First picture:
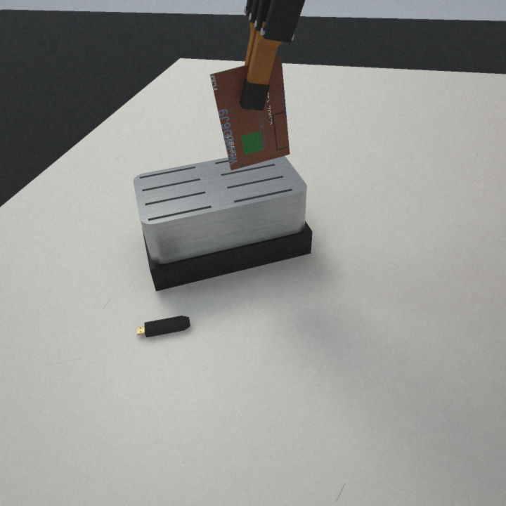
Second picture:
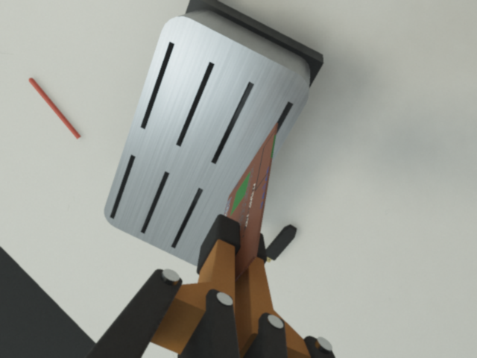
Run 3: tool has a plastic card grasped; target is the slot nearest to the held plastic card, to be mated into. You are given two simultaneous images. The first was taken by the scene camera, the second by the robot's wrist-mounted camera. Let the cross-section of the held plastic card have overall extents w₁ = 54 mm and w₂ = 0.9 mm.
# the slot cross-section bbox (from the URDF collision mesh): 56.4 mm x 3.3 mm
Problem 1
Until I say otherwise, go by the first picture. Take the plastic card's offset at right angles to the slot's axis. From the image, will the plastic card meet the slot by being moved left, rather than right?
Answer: No

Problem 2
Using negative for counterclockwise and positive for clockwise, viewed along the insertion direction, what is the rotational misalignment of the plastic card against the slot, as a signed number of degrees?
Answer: +3°

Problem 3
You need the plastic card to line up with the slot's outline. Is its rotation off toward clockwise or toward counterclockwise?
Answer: It's off toward clockwise.

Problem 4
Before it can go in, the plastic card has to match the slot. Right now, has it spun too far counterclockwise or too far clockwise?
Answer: clockwise

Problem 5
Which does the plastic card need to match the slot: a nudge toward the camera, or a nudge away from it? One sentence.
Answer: It needs a nudge toward the camera.

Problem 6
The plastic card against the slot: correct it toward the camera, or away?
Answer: toward the camera

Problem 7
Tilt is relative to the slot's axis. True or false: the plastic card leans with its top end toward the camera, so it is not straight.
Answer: True

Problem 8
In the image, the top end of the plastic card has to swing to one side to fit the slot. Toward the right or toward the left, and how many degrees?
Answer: Toward the right, 6°

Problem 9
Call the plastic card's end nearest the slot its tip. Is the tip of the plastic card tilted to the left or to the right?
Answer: The tip is tilted to the right.
